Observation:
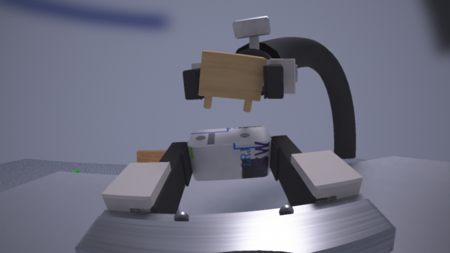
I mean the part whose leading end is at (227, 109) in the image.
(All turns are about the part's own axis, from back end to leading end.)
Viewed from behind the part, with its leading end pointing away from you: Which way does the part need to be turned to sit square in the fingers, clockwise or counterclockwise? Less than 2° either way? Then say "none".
clockwise
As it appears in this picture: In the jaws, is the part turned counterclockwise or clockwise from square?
counterclockwise
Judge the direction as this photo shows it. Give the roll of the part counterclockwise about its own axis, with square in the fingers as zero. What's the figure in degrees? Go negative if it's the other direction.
18
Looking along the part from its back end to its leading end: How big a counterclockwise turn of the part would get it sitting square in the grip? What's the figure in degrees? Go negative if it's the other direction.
-18
